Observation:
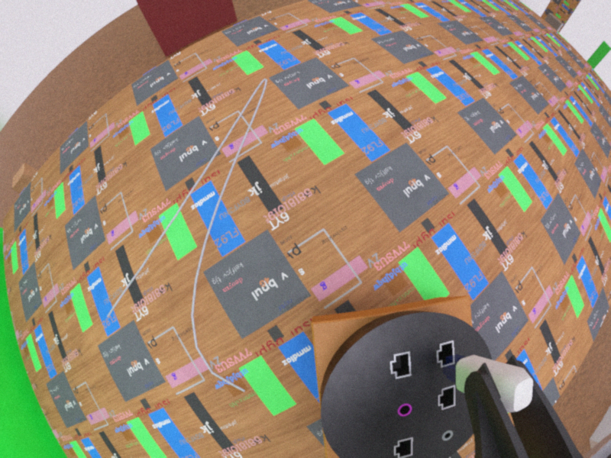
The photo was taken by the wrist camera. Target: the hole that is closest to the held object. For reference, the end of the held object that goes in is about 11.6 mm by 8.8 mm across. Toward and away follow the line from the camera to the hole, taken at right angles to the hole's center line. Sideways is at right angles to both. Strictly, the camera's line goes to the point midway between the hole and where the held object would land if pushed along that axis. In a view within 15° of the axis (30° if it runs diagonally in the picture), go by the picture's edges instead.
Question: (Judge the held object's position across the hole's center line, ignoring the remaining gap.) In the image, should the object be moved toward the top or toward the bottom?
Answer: Top

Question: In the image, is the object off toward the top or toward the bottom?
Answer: Bottom

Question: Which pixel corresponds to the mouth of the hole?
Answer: (447,354)

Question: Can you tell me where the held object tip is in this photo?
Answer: (451,366)

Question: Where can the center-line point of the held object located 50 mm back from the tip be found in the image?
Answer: (516,392)

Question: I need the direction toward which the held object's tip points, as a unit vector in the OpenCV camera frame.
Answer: [0.02, 0.27, 0.96]

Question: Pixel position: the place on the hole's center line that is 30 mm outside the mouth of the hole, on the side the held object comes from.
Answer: (477,365)

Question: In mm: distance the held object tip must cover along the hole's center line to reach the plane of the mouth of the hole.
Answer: 10.9 mm

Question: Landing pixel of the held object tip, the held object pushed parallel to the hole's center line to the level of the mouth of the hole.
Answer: (442,361)
